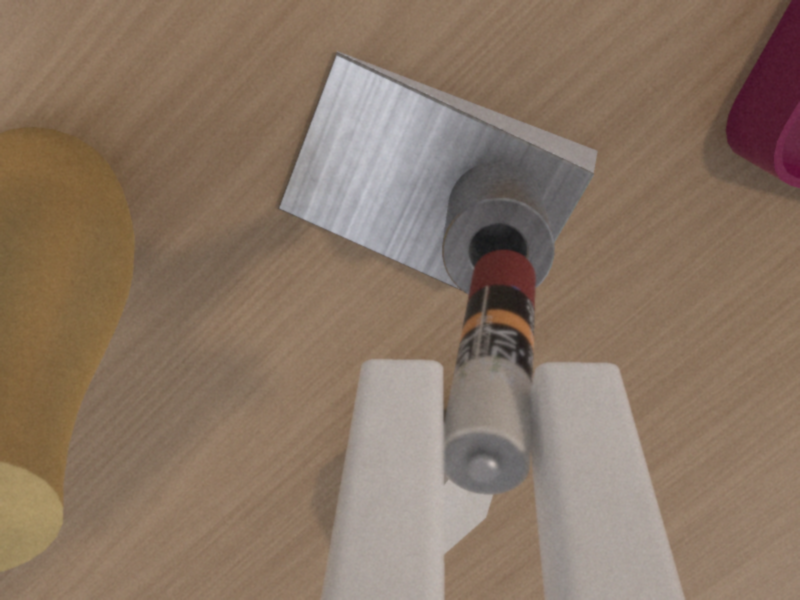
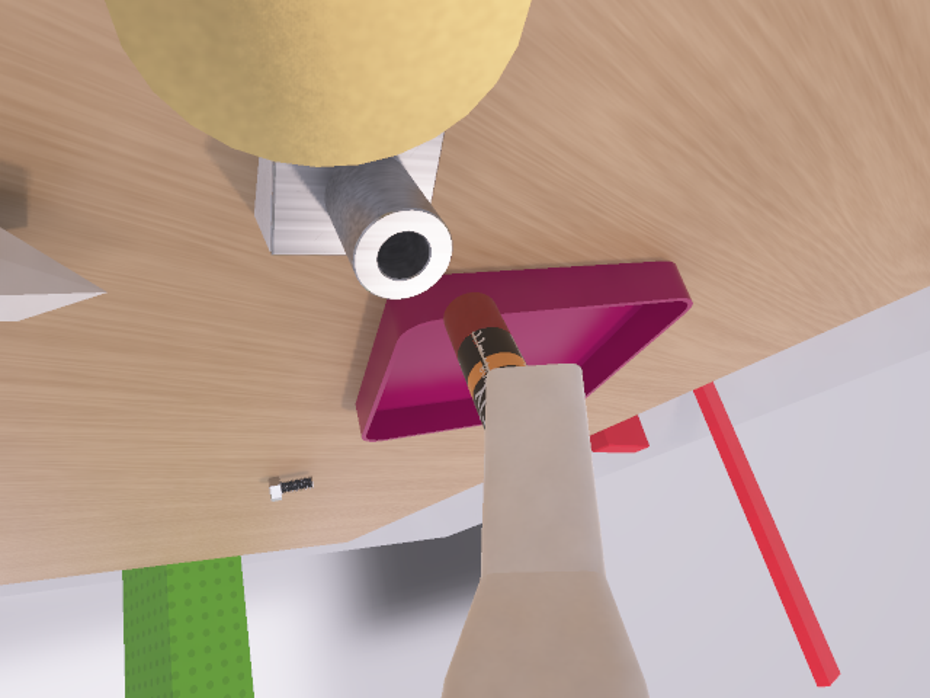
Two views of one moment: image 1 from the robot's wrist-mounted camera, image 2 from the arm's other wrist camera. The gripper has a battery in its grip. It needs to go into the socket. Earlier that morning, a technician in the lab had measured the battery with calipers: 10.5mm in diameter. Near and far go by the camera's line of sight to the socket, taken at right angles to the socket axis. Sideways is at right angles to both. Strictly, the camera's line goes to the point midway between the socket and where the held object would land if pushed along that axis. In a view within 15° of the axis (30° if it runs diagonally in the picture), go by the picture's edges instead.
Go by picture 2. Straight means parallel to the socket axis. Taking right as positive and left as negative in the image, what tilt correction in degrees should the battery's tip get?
-5°
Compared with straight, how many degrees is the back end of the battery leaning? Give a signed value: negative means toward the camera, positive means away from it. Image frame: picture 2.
-6°
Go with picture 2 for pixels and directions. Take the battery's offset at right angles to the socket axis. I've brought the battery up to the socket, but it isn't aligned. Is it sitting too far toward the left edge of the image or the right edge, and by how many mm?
The right edge, 5 mm
